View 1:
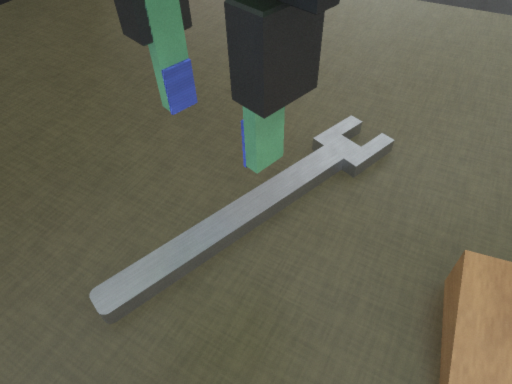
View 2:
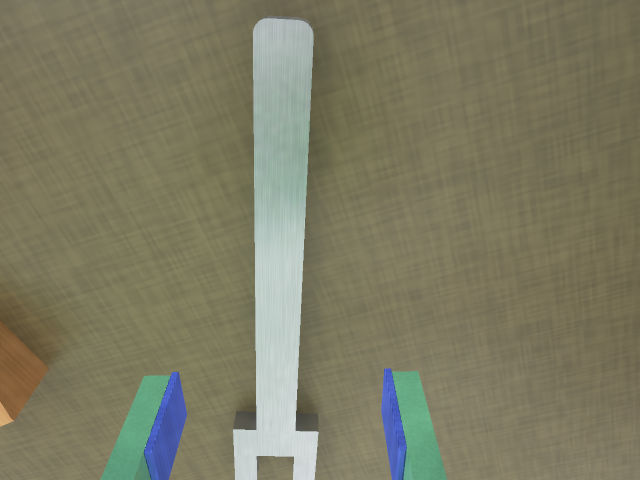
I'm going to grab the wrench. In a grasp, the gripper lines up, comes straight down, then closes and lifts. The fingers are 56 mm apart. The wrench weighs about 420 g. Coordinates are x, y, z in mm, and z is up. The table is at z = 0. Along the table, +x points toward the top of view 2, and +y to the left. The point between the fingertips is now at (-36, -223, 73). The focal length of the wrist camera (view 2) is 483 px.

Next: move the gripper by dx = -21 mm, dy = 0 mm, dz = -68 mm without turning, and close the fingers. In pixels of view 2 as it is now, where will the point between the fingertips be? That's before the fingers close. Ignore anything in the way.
(293, 307)

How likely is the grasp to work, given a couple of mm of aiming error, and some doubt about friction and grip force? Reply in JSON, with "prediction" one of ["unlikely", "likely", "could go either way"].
{"prediction": "likely"}

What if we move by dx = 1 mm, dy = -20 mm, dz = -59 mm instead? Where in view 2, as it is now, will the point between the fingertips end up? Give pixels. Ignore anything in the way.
(342, 274)

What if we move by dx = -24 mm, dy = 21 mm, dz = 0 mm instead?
(217, 448)

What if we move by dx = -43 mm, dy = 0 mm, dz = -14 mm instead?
(289, 450)
